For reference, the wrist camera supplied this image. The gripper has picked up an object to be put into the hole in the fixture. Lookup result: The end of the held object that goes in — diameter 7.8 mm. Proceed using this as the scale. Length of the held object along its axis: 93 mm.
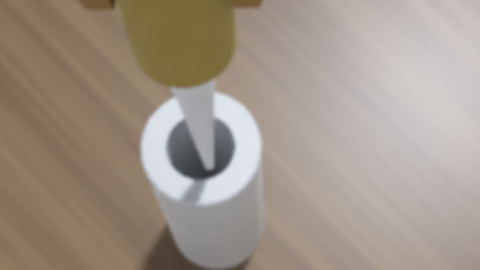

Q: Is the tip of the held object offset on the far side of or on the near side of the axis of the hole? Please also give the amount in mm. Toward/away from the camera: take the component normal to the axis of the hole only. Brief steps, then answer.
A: Lower end at (209, 165), hole at (200, 146)
Gap along the axis ≈ 0.2 mm
Pushed straight in, it lands at (209, 165)
Its miss has a component of 20.5 px to the near side
Scale that way ≈ 5.23 px/mm
Offset = 20.5 / 5.23 = 3.9 mm
Answer: 3.9 mm to the near side

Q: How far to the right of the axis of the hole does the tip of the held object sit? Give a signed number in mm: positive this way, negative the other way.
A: 0.9
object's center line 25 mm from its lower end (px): (199, 118)
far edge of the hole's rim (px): (193, 114)
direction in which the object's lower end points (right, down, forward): [0.00, 0.31, 0.95]
